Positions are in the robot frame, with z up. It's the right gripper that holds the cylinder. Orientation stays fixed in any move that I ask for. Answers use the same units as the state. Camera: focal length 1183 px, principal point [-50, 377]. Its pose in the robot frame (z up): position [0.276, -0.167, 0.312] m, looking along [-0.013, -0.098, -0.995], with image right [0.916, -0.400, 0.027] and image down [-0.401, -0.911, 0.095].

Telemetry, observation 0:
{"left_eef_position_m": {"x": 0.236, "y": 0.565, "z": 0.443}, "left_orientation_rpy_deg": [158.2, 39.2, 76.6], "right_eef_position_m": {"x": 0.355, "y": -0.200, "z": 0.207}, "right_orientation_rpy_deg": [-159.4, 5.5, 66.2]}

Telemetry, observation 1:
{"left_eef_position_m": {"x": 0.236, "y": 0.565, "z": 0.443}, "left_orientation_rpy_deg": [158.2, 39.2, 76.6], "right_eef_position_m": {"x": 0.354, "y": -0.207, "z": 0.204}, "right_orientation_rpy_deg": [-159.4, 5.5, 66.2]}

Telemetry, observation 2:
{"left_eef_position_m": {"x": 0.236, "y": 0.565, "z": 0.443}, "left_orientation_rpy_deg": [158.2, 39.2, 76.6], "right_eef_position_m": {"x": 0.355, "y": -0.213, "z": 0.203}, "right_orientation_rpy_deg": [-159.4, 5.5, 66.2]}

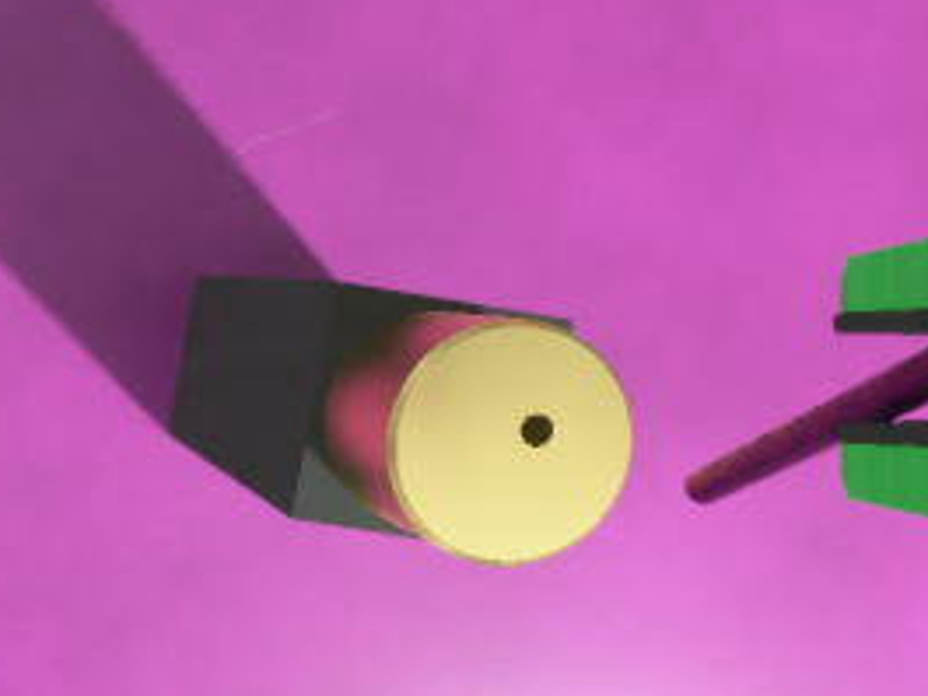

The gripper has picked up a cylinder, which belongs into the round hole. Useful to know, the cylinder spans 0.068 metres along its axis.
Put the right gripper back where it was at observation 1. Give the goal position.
{"x": 0.354, "y": -0.207, "z": 0.204}
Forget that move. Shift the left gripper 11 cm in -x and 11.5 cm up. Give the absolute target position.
{"x": 0.126, "y": 0.565, "z": 0.558}
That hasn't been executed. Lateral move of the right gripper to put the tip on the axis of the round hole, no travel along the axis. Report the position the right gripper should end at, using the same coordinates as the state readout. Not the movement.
{"x": 0.354, "y": -0.210, "z": 0.203}
